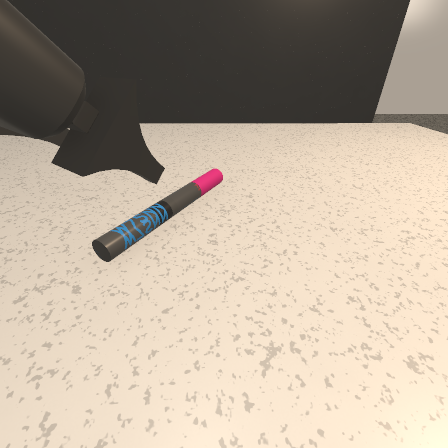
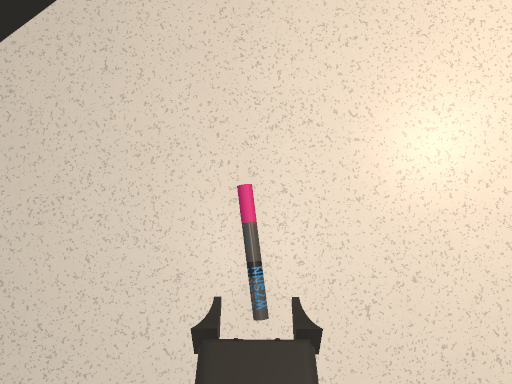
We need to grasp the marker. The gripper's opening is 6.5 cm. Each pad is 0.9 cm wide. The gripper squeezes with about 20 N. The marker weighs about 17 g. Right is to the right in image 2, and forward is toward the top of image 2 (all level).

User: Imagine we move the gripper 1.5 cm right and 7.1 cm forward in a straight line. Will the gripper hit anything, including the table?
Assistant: No.
